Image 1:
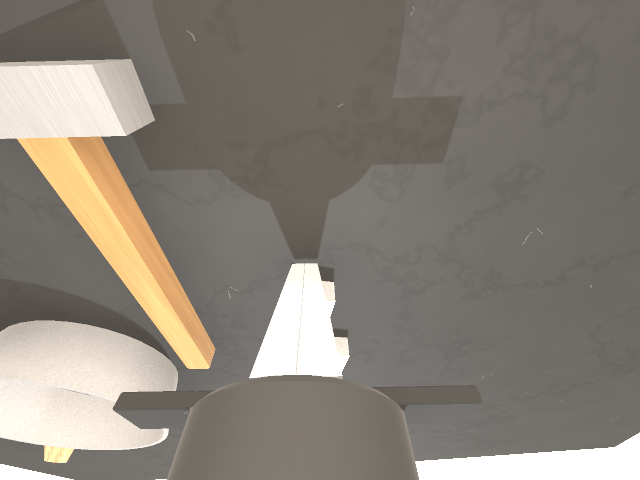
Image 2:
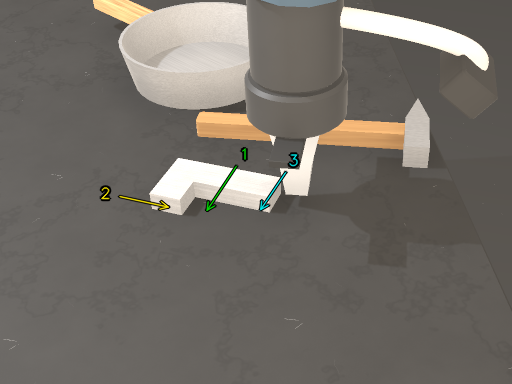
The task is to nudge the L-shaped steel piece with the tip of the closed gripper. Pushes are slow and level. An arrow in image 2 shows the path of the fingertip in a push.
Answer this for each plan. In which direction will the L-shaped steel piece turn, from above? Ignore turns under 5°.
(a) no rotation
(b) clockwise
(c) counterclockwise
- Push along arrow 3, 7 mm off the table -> b
